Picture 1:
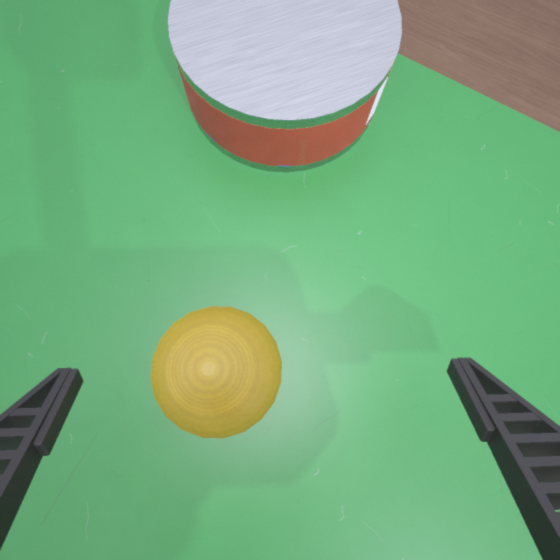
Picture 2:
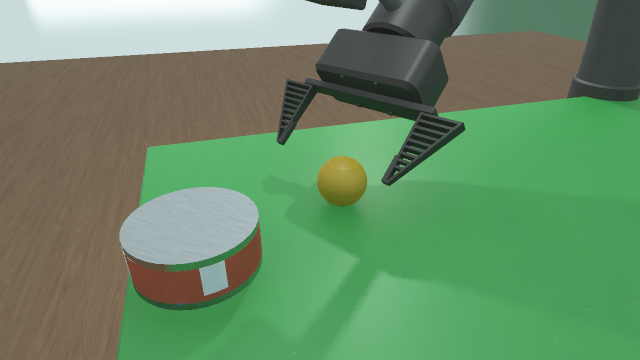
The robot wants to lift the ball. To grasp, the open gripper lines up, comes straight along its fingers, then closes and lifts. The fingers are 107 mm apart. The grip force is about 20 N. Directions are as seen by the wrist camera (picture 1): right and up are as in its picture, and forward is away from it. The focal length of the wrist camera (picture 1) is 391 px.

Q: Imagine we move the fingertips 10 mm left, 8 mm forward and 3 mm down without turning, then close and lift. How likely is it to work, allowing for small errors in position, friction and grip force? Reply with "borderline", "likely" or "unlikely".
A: likely
